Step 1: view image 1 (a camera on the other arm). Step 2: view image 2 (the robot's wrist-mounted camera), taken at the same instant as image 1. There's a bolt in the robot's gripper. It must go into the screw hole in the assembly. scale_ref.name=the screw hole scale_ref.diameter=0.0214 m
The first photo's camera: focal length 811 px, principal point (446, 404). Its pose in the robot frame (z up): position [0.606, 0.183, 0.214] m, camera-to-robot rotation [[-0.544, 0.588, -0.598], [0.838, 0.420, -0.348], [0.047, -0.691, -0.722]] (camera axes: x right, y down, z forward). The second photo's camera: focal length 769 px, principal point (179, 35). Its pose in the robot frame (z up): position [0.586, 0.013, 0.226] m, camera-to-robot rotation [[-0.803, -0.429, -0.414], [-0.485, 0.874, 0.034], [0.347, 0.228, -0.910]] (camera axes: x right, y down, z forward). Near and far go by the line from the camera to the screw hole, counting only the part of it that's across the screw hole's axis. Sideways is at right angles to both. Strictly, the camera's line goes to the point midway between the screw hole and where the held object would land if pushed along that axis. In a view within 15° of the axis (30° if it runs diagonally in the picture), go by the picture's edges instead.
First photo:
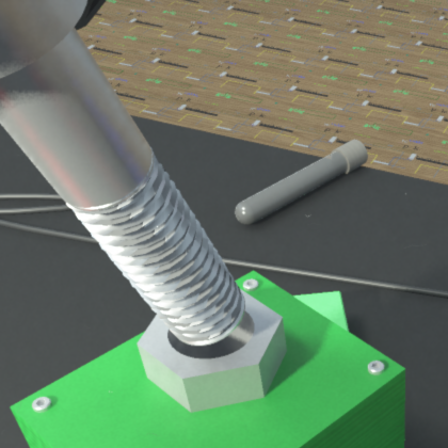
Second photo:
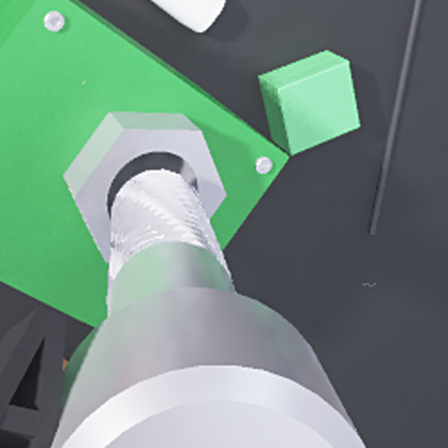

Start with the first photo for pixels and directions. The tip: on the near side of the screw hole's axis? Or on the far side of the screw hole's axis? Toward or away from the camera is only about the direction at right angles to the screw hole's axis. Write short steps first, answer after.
The first photo: tip at (208, 313), screw hole at (211, 330)
The second photo: tip at (157, 213), screw hole at (153, 196)
Let g be the gap along the axis, d the offset away from the first photo's camera, and s the offset to the right in the first photo
s ≈ 0.2 mm
In the first photo it looks 4.1 mm out along the axis: 0.77 g + 0.64 d = 4.1
In the second photo it looks -1.6 mm across the axis (right is positive): 0.98 d - 0.21 s = -1.6
Solving: g = 6.6 mm, d = -1.6 mm
So: Near side
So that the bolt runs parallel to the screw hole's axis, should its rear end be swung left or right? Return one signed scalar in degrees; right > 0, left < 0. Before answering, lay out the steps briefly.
Tip at (208, 313)
50 mm back along its center line: (102, 166)
If it were straight, that would be at (167, 122)
The difference has a component of 72.8 px left
At about 5.33 px/mm, that's 72.8 / 5.33 = 13.7 mm
Its rear end leans asin(13.7 / 50) = 16° that way, so its tip points right
So: 16
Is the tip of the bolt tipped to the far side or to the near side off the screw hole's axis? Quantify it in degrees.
Far side, 11°
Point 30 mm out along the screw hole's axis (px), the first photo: (189, 229)
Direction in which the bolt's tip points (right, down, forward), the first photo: [0.15, 0.47, 0.87]
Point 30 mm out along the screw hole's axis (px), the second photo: (204, 263)
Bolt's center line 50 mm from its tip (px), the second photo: (172, 307)
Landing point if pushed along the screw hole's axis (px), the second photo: (147, 200)
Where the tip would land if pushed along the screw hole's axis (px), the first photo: (213, 333)
